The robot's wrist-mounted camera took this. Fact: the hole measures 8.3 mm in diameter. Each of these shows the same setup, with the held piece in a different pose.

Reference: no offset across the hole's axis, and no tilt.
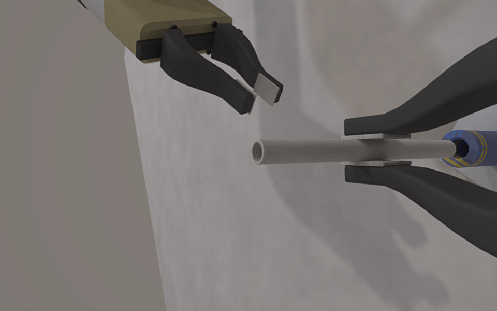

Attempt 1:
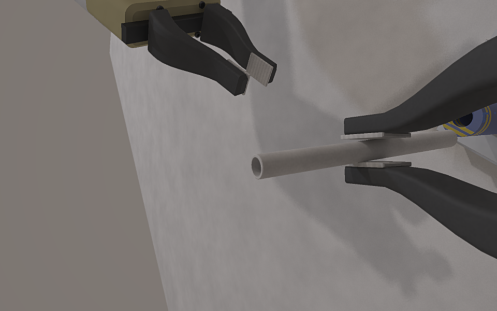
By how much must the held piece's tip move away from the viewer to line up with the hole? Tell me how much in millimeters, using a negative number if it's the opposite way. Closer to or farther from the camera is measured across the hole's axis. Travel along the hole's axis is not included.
-2.3
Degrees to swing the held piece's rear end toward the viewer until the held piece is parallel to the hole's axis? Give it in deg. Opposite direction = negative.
+2
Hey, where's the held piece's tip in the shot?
(448, 138)
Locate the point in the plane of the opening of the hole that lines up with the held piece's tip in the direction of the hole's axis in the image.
(455, 137)

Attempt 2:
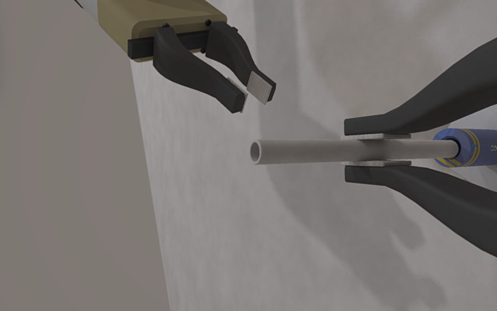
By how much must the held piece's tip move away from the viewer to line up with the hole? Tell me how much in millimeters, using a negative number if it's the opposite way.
+0.1
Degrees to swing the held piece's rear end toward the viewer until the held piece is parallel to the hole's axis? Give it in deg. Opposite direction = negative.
0
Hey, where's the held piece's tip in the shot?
(449, 148)
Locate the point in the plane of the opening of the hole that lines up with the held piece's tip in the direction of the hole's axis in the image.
(449, 148)

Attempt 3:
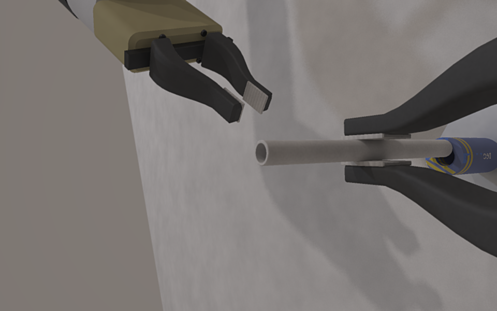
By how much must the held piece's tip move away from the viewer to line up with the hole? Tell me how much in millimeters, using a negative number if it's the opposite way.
+0.6
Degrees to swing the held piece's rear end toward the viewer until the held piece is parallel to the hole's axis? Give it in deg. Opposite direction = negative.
-2
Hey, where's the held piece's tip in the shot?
(443, 148)
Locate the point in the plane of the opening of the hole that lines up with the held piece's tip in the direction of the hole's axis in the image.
(444, 148)

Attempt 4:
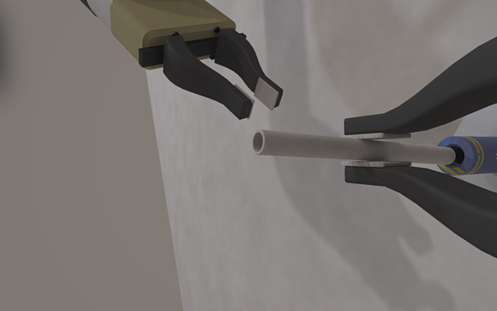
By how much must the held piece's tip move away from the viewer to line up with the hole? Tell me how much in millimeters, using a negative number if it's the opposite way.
-1.6
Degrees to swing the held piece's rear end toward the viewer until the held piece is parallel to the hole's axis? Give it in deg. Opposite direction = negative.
-4
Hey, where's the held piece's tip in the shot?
(446, 155)
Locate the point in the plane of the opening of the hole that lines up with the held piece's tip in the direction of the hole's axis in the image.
(449, 155)

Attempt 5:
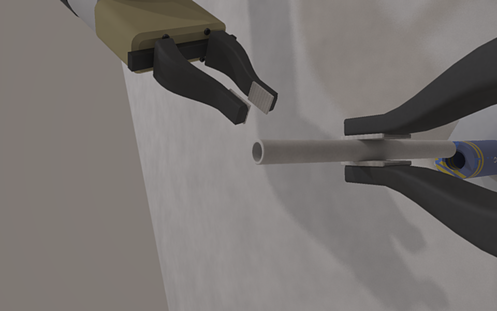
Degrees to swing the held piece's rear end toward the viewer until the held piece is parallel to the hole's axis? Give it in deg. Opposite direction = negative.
0
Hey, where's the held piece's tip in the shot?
(447, 149)
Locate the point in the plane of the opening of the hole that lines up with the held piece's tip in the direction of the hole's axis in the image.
(452, 148)
